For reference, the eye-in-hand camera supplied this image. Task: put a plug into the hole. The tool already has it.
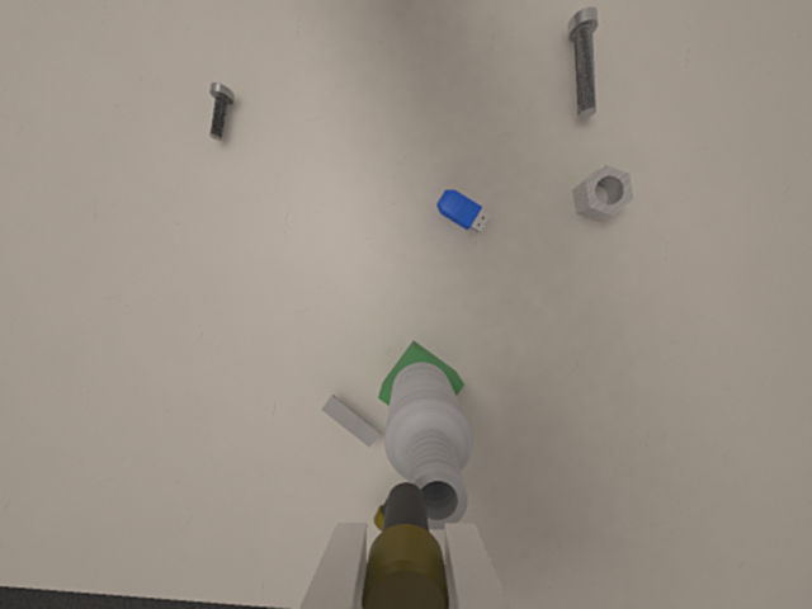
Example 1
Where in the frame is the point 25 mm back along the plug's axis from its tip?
(405, 590)

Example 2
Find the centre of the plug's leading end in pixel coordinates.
(405, 500)

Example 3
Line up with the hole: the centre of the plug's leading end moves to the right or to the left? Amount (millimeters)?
right, 9.4 mm

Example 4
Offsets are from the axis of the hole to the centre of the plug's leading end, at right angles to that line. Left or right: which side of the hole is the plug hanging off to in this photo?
left

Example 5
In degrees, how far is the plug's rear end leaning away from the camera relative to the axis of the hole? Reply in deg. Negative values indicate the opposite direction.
0

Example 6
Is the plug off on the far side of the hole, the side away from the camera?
No

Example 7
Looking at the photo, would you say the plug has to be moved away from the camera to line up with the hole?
Yes

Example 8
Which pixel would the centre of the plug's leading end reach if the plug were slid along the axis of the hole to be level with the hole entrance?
(406, 478)

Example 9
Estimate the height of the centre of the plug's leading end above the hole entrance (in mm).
9.6 mm

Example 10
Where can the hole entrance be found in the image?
(437, 500)

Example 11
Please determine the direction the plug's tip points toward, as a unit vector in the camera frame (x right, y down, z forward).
[0.00, -0.03, 1.00]
